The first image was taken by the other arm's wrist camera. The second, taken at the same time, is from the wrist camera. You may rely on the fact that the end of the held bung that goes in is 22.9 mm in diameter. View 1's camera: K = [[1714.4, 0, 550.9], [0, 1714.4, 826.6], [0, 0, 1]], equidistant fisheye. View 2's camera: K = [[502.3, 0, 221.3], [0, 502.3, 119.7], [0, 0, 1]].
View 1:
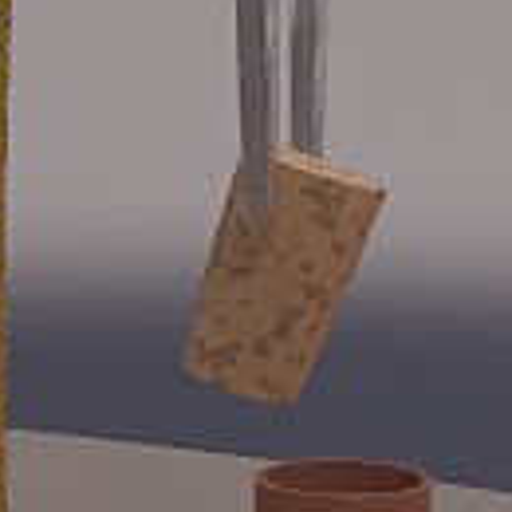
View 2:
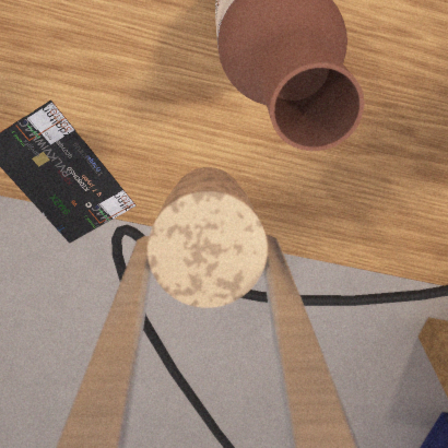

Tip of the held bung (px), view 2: (207, 202)
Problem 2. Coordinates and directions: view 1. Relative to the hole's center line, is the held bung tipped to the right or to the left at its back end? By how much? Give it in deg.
17° right
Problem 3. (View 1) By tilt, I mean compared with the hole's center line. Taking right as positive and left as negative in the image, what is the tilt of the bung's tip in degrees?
-17°
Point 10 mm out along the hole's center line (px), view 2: (324, 122)
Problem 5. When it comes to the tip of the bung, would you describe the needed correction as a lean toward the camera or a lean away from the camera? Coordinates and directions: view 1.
Toward
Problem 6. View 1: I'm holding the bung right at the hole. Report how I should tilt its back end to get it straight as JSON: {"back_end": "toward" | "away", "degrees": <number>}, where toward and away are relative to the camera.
{"back_end": "away", "degrees": 4}
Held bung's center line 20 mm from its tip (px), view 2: (207, 224)
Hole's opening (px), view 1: (343, 477)
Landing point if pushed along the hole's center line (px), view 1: (238, 429)
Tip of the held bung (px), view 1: (240, 380)
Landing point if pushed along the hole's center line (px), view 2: (207, 187)
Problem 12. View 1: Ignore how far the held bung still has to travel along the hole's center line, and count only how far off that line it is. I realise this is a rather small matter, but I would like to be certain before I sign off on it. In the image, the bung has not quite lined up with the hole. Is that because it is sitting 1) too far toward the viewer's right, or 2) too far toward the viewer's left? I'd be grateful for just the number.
2
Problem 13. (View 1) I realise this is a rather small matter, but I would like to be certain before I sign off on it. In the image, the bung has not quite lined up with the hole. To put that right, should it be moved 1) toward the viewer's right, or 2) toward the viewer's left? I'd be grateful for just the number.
1
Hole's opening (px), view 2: (317, 108)
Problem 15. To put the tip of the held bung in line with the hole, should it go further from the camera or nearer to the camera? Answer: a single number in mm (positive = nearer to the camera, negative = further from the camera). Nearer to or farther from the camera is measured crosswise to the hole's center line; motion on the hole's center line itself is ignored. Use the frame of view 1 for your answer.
35
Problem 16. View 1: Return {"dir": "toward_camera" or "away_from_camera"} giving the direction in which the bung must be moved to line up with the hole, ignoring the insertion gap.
{"dir": "toward_camera"}
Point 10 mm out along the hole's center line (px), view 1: (346, 409)
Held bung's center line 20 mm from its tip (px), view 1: (279, 266)
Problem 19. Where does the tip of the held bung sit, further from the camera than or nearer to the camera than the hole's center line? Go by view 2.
Further
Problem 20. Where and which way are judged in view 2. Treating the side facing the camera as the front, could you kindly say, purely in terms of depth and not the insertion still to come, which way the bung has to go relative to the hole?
Toward the front
